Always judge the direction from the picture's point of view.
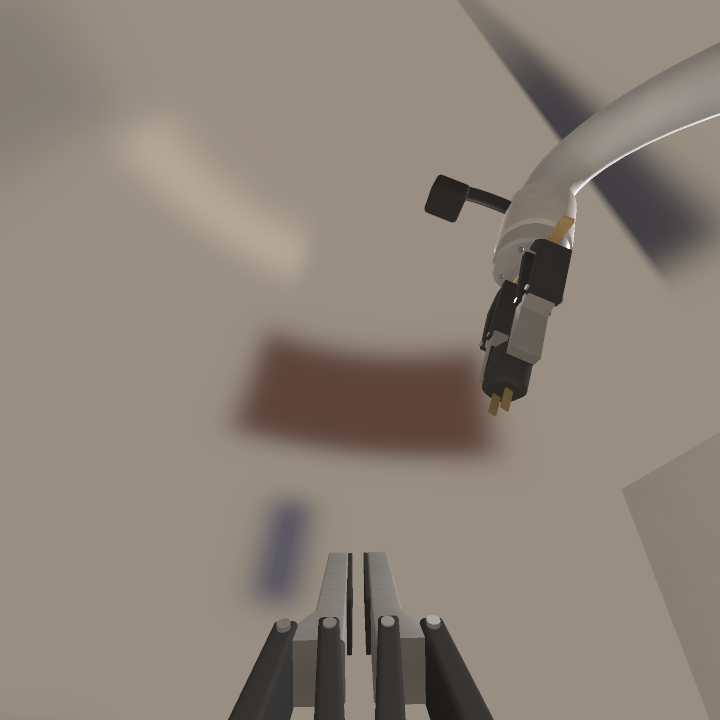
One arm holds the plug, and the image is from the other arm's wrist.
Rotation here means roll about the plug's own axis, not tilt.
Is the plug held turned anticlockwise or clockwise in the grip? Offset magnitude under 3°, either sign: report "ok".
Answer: clockwise
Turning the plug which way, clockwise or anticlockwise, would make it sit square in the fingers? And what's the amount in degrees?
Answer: anticlockwise, 13°
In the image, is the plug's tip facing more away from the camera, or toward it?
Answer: toward
